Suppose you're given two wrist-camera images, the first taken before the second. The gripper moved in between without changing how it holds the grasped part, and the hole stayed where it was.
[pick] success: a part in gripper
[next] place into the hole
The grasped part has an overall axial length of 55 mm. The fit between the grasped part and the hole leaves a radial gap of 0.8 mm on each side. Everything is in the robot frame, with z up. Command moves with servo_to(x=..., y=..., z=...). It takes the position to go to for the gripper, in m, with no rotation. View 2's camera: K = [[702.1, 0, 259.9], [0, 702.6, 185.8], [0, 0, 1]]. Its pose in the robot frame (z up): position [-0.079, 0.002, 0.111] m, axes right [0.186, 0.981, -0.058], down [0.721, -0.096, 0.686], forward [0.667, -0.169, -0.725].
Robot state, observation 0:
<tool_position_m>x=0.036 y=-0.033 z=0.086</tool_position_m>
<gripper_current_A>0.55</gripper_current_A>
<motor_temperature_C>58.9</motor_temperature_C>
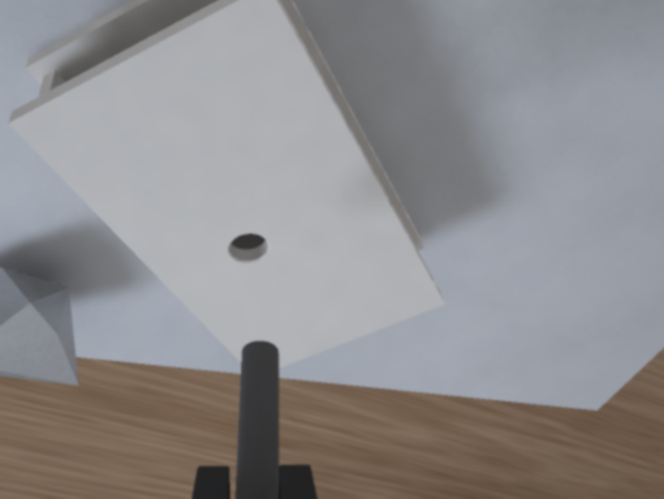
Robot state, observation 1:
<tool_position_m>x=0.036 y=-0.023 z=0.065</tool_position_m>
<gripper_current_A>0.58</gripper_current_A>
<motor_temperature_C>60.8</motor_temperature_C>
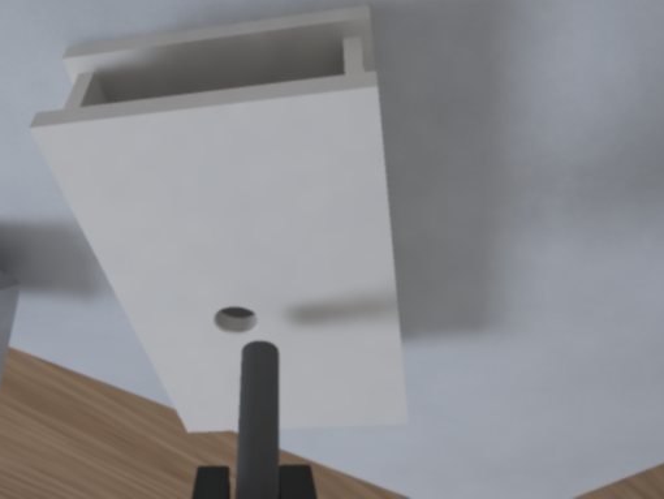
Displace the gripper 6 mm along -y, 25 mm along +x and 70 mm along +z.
servo_to(x=0.061, y=-0.029, z=0.135)
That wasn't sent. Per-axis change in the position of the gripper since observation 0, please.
x=0.000 y=0.010 z=-0.021
